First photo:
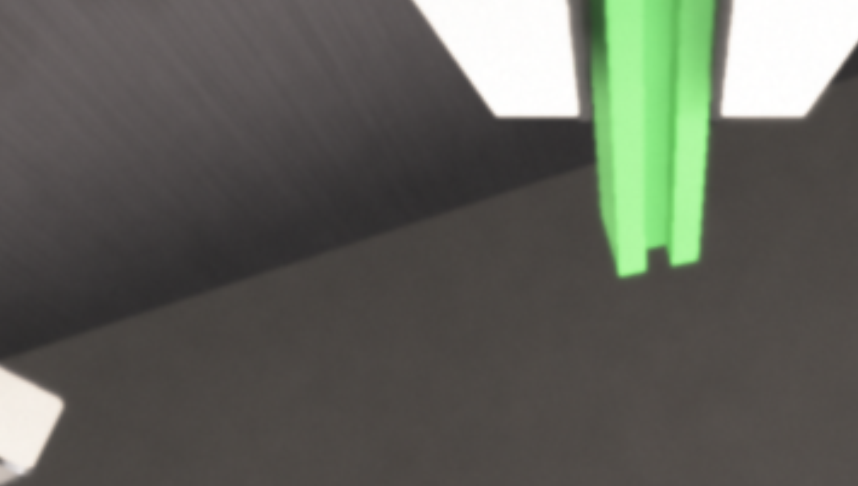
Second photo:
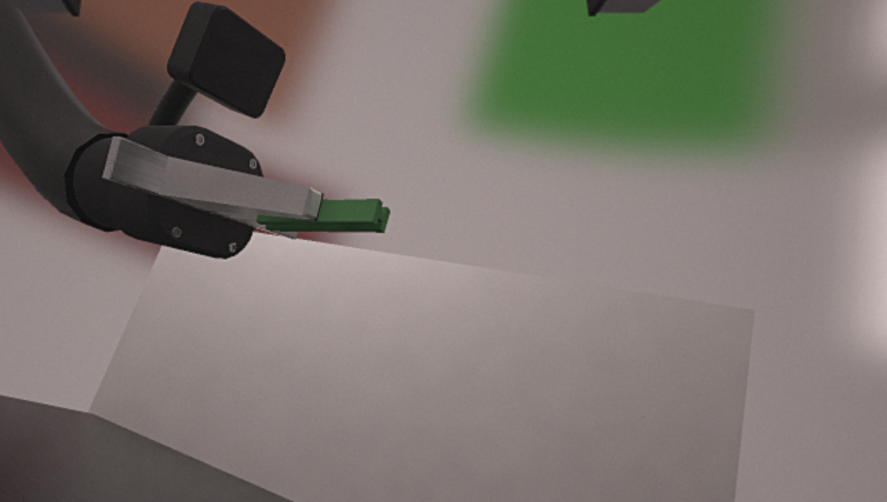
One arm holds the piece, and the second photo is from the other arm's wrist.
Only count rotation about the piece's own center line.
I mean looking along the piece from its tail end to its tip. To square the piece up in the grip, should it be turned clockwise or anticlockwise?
clockwise
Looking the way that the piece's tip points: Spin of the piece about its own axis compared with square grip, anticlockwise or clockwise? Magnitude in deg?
14.1° anticlockwise
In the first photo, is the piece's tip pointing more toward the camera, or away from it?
away
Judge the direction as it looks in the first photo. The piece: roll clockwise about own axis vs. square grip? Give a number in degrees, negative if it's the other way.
-14.1
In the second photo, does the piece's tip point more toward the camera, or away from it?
toward
